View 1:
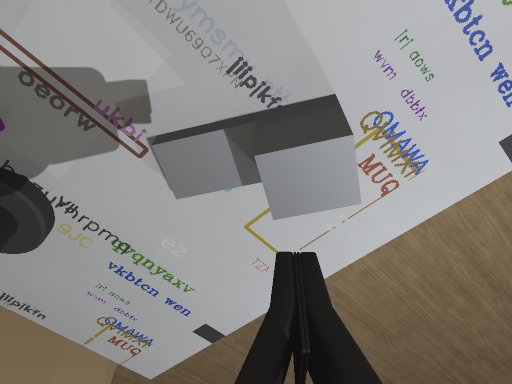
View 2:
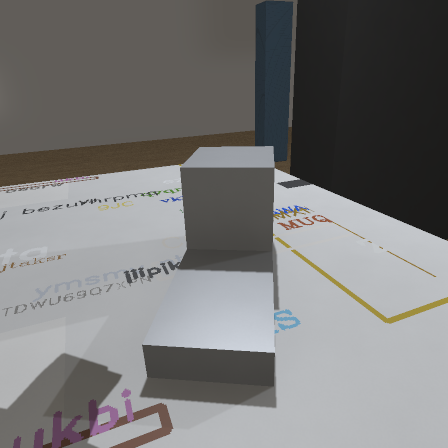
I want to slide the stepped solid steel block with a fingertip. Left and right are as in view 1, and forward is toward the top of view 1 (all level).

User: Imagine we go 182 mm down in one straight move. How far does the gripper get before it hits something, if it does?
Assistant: All the way
